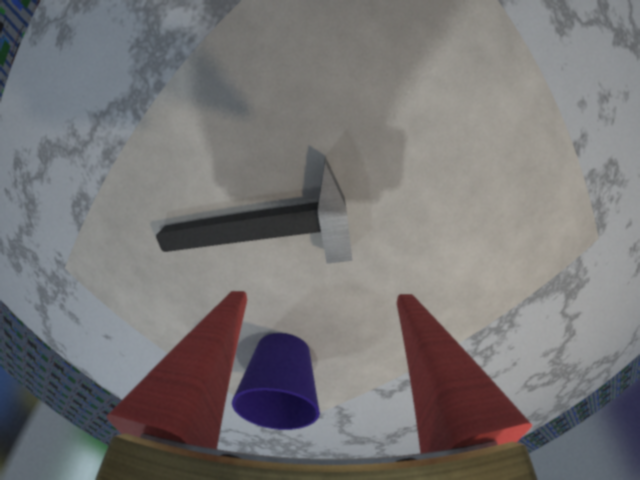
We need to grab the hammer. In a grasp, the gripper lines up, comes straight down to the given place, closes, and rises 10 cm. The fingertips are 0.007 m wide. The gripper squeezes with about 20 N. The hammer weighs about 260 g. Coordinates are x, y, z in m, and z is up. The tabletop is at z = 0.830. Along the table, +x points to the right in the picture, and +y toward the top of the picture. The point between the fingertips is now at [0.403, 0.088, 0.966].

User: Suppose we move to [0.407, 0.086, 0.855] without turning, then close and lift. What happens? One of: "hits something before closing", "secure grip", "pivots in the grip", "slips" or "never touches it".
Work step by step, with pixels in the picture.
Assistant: Open fingertips: [286, 199] and [371, 200]
Their height above the table: 0.025 m
Way in: clear.
Between the pads: nothing. They close 0.004 m short of it.
Answer: never touches it

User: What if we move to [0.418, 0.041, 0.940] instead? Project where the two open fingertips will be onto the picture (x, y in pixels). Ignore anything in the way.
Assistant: [293, 331] and [401, 331]

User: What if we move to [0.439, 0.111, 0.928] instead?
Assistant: [333, 208] and [456, 213]

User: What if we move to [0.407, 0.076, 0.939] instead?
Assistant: [268, 281] and [391, 283]

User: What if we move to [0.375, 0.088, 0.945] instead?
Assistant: [199, 265] and [327, 269]

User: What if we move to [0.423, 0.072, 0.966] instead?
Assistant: [295, 325] and [433, 324]

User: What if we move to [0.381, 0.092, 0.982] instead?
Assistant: [181, 313] and [345, 321]

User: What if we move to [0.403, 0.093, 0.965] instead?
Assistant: [243, 284] and [396, 287]

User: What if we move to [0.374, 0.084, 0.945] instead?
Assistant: [200, 272] and [327, 277]
